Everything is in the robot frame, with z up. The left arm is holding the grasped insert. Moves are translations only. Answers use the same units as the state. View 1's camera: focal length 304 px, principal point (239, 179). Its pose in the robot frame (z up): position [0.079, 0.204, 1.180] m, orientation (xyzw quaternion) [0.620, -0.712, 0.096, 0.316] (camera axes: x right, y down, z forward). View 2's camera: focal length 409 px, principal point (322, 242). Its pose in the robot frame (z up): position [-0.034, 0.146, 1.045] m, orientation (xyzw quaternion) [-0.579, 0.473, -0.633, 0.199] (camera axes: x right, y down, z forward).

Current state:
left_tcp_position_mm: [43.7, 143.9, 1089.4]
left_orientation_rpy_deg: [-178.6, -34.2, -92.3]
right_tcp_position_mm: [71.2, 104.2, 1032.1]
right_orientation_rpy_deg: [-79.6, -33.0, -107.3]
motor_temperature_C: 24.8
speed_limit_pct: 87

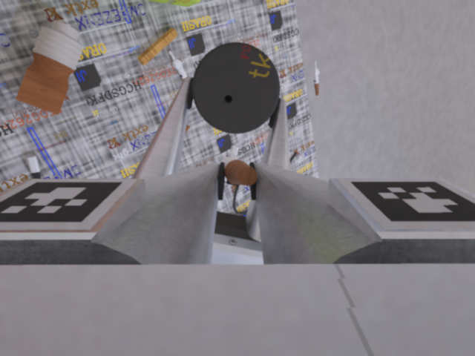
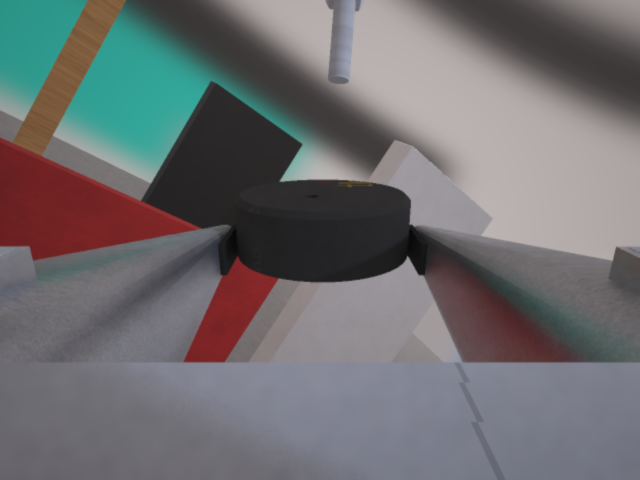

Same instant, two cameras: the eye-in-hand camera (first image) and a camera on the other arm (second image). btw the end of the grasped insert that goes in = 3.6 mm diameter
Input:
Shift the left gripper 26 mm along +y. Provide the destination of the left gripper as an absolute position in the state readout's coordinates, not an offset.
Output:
[43.7, 169.9, 1089.4]
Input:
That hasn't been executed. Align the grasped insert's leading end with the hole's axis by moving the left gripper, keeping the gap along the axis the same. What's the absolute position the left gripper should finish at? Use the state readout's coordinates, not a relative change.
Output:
[73.7, 142.4, 1090.4]
